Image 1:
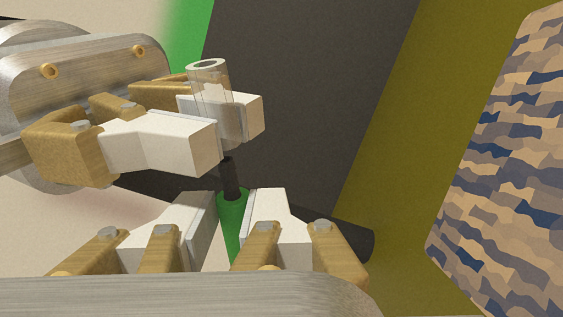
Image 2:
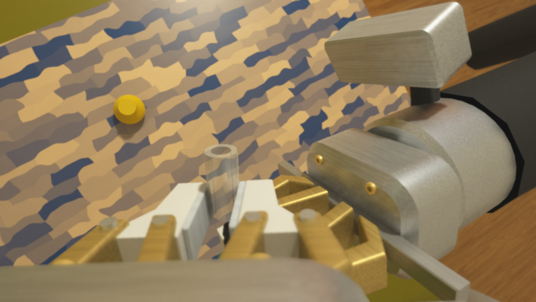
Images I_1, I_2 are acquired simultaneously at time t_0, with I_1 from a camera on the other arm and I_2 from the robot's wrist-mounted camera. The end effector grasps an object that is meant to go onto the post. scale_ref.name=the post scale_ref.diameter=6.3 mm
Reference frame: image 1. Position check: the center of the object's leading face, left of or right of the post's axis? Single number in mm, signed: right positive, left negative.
1.1

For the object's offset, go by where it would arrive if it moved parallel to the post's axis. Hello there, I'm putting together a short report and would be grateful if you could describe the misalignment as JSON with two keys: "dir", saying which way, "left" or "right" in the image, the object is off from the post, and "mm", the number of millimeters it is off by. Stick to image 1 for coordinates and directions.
{"dir": "right", "mm": 1.1}

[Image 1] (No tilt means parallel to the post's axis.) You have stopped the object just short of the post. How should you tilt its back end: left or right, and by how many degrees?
Right, 3°

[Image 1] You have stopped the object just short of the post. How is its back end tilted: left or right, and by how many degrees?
Left, 3°

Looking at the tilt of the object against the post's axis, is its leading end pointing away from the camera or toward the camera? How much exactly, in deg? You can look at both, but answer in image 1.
1 deg away
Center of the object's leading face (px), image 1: (225, 143)
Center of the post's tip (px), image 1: (225, 159)
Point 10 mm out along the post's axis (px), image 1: (219, 131)
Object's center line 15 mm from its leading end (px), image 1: (214, 98)
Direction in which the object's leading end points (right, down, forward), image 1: [0.13, 0.85, 0.52]
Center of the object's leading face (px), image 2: (225, 213)
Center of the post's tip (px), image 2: (229, 225)
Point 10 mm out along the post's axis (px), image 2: (227, 202)
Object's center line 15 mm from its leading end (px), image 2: (222, 177)
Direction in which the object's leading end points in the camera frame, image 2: [-0.01, 0.91, 0.41]
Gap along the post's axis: 5.3 mm
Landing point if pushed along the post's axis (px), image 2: (226, 225)
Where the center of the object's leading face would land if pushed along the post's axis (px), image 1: (228, 157)

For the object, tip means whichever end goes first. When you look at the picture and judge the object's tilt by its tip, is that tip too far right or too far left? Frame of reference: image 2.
The tip is too far left.

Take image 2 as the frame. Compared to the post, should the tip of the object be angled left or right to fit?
Right.

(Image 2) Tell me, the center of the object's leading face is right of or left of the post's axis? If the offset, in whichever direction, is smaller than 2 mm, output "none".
none
